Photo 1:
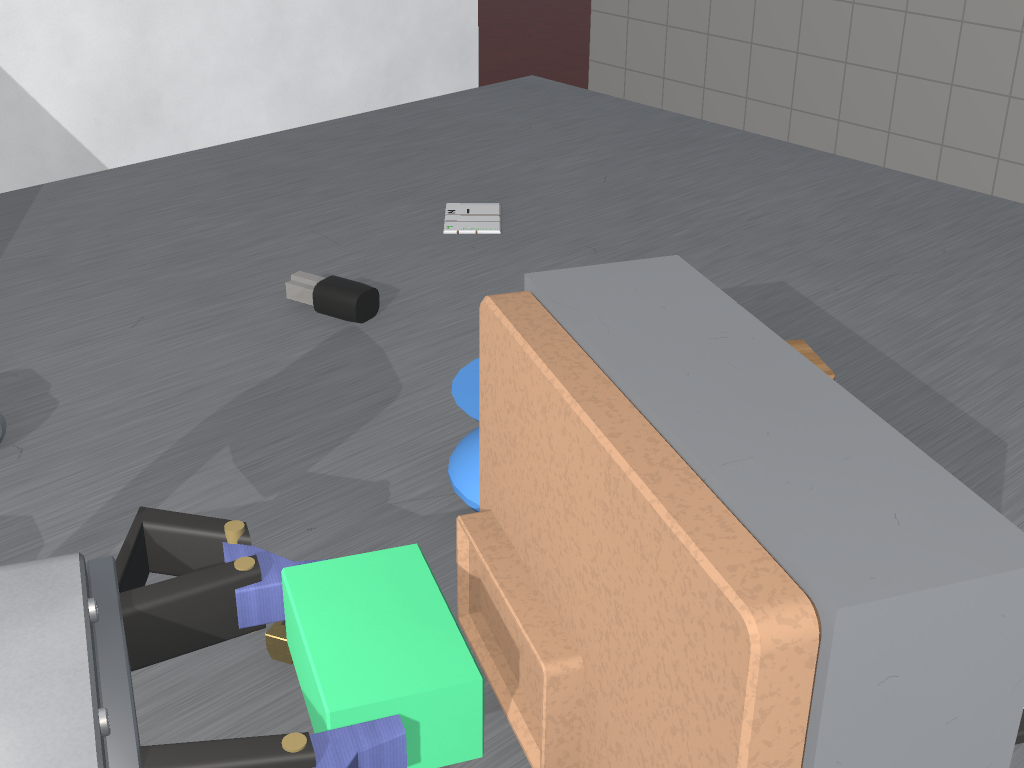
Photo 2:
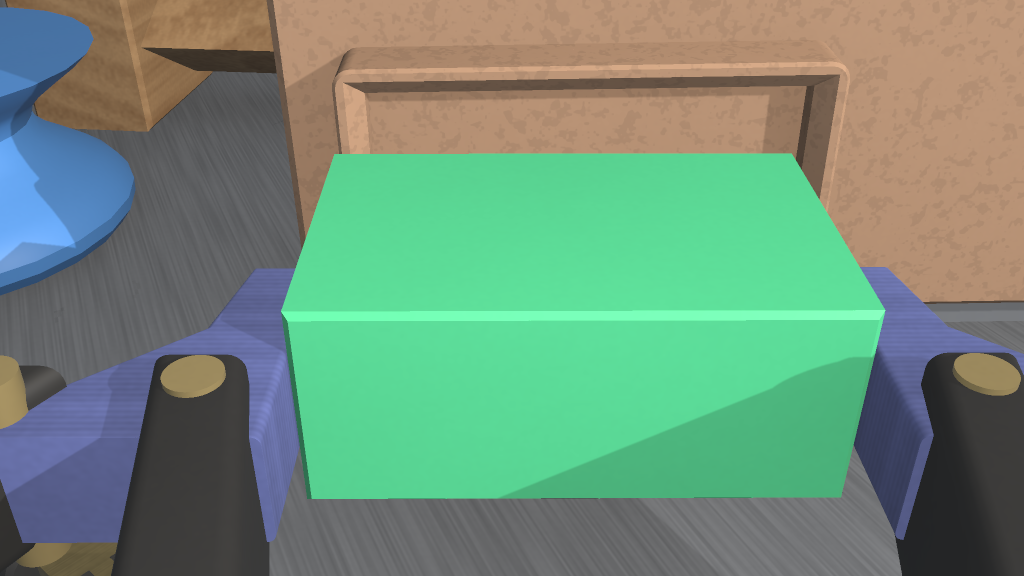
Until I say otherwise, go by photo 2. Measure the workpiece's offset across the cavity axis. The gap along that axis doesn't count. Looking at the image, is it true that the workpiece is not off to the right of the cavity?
Yes

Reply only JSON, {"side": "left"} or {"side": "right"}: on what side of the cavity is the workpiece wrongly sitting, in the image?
{"side": "left"}

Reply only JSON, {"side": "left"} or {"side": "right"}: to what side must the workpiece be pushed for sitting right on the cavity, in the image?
{"side": "right"}
